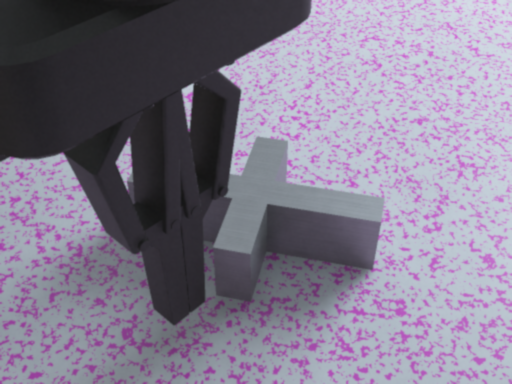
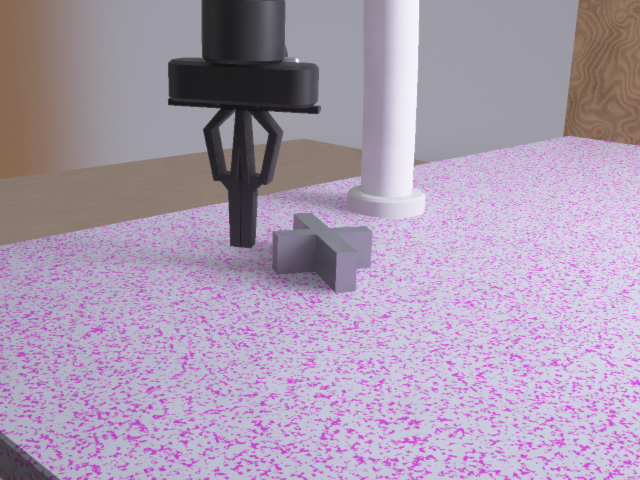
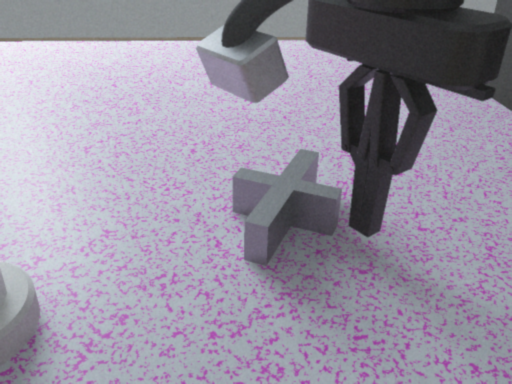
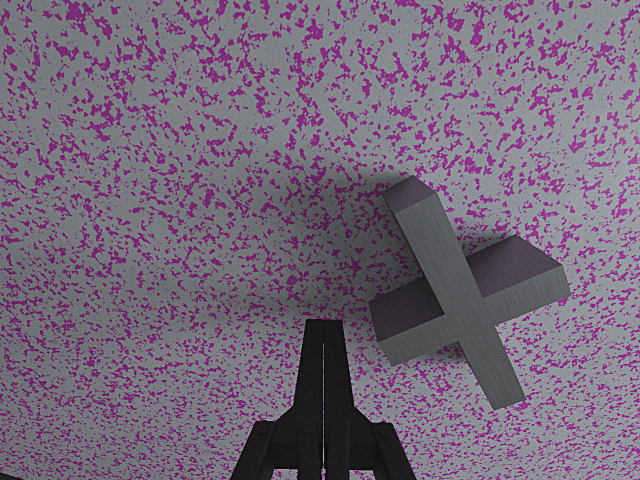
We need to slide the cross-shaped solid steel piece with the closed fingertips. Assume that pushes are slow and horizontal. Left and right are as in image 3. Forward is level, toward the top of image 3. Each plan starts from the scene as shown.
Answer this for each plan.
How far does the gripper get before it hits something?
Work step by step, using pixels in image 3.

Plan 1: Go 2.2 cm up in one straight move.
Path of the gripper's tip: [364, 228] to [368, 202]
Height above the table: 2.0 cm to 4.3 cm
Nothing is in the way.
Answer: All the way

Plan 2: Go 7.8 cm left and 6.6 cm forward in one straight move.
Path of the gripper's tip: [364, 228] to [257, 182]
Height above the table: 2.0 cm to 2.0 cm
After 1.6 cm, a finger hits the cross-shaped solid steel piece at [336, 199].
Answer: About 1.6 cm

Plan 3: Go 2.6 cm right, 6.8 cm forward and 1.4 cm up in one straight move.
Path of the gripper's tip: [364, 228] to [382, 169]
Height above the table: 2.0 cm to 3.4 cm
Nothing is in the way.
Answer: All the way

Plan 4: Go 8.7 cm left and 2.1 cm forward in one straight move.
Path of the gripper's tip: [364, 228] to [247, 210]
Height above the table: 2.0 cm to 2.0 cm
After 4.8 cm, a finger hits the cross-shaped solid steel piece at [286, 200].
Answer: About 4.8 cm

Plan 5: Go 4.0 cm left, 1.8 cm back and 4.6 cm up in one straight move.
Path of the gripper's tip: [364, 228] to [317, 185]
Height above the table: 2.0 cm to 6.6 cm
Nothing is in the way.
Answer: All the way
